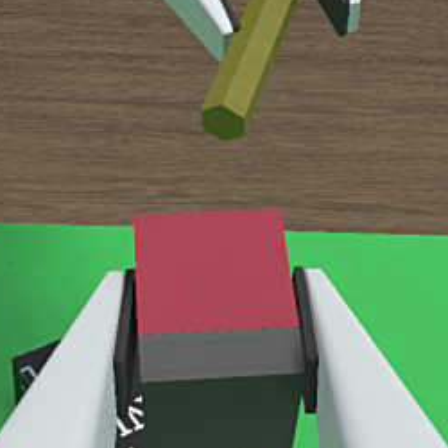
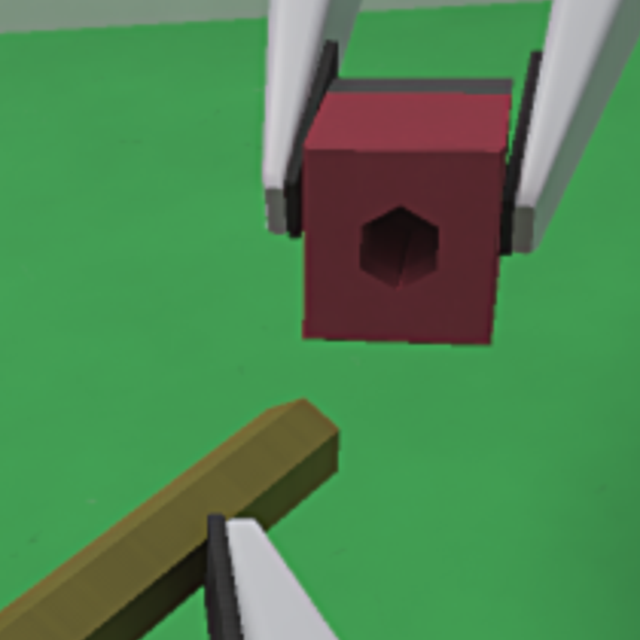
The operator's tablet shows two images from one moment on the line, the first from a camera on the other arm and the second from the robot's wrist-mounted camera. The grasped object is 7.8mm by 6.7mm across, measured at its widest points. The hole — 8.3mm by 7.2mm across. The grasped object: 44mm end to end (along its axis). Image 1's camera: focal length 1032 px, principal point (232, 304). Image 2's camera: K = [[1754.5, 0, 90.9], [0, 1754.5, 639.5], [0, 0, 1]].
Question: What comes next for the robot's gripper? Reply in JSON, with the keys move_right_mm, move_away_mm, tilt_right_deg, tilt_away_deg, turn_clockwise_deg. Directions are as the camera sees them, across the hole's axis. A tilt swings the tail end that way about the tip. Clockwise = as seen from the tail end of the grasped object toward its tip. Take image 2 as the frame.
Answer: {"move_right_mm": 3.6, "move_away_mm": -6.7, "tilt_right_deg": 21, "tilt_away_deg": -5, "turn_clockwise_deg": -3}
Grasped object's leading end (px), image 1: (222, 123)
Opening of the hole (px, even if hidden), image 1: (205, 258)
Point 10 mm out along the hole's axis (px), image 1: (199, 200)
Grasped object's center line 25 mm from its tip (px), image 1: (265, 21)
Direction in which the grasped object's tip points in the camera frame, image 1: [-0.27, 0.77, -0.57]
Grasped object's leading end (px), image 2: (303, 439)
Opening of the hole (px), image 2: (399, 248)
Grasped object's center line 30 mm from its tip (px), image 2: (96, 605)
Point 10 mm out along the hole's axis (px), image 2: (389, 286)
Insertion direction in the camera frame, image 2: [0.23, -0.52, 0.82]
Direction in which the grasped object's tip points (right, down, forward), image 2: [0.57, -0.47, 0.68]
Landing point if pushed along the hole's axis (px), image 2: (344, 304)
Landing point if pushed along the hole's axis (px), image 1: (241, 282)

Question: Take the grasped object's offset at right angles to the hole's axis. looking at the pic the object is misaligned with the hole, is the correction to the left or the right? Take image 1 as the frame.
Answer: to the left

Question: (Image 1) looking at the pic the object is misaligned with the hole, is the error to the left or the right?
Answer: to the right
